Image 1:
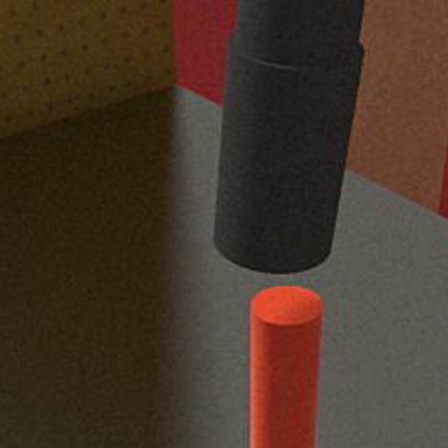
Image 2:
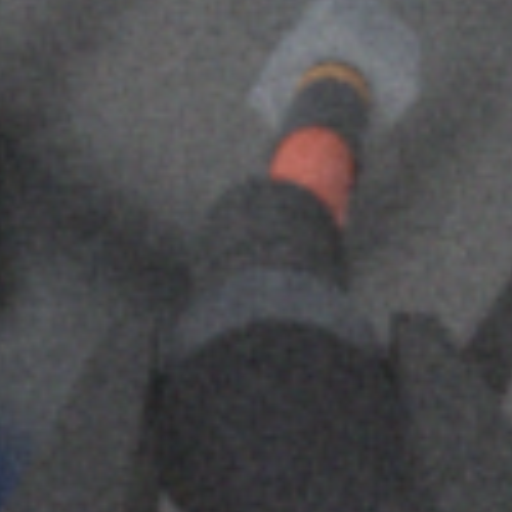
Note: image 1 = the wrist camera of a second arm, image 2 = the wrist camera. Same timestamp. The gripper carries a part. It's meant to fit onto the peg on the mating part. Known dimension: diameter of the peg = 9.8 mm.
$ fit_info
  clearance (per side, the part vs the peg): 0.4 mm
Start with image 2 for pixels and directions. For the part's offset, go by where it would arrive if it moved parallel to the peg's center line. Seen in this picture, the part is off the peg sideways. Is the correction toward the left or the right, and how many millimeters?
Toward the right, 2 mm
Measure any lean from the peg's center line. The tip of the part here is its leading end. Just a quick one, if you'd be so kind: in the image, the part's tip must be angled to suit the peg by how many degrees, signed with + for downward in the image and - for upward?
+3°
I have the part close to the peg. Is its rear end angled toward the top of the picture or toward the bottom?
Bottom
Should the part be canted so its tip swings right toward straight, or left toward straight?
Right
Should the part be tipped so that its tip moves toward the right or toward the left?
Its tip should move toward the right.
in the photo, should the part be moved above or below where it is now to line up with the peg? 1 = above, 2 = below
2
